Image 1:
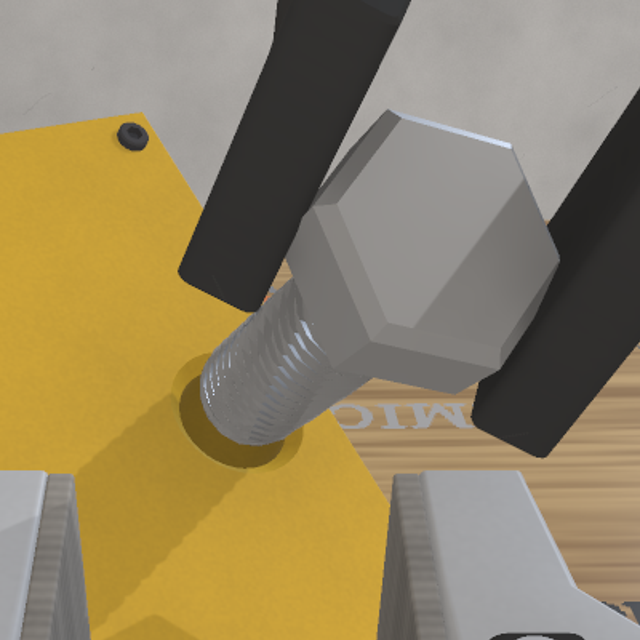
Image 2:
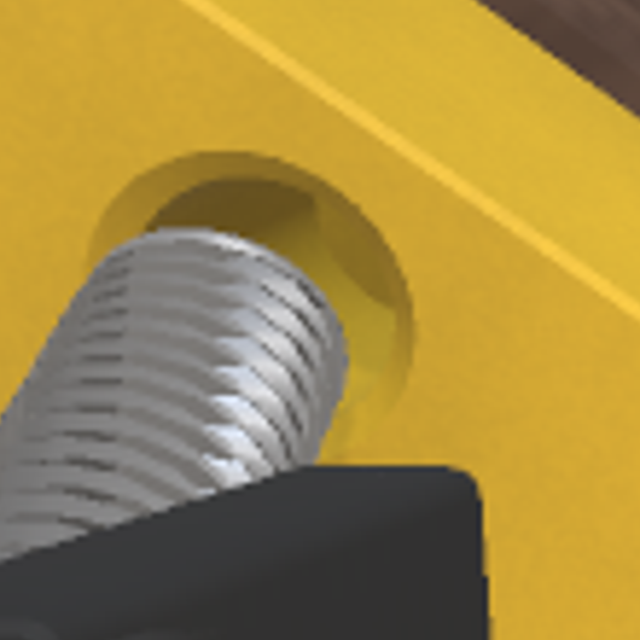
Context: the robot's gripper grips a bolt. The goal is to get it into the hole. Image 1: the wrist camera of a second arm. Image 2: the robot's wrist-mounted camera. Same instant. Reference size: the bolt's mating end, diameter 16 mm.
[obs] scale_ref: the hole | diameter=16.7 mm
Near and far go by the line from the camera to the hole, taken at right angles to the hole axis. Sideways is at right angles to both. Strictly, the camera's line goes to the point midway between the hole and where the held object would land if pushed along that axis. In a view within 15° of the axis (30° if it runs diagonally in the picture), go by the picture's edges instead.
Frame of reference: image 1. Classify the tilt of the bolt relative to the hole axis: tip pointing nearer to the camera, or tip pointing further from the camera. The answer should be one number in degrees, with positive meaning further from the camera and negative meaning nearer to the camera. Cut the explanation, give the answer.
17
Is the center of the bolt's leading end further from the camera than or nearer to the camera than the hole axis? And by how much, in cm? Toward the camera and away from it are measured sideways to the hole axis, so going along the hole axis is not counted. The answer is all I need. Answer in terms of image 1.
nearer, 0.03 cm
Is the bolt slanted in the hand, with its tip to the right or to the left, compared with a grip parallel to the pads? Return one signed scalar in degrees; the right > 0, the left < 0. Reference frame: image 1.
-9
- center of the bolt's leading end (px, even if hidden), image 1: (250, 393)
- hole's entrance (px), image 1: (238, 411)
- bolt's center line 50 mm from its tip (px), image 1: (414, 262)
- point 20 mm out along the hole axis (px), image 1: (295, 328)
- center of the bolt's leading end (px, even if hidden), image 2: (217, 334)
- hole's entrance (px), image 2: (250, 312)
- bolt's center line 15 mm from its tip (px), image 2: (149, 471)
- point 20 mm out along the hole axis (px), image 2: (104, 394)
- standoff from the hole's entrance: 0.49 cm
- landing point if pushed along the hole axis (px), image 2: (249, 316)
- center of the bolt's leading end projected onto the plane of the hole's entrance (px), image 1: (237, 412)
